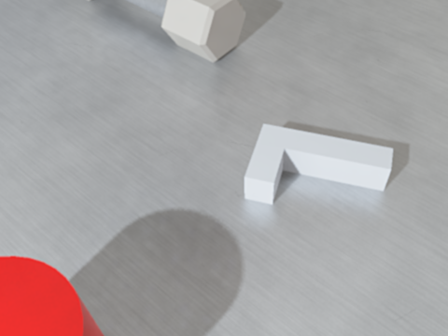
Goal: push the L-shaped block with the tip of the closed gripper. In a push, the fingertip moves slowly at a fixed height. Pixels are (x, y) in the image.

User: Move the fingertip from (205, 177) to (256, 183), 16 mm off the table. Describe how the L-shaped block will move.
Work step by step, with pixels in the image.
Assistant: In the image, it goes mostly right.
The center of mass is at (308, 161). Projected to the push's height, it's at (309, 154).
The push's line passes below the center of mass.
Pushing right, below the center of mass, turns it counterclockwise.
Answer: It slides, and turns counterclockwise by about 5° (seen from above).
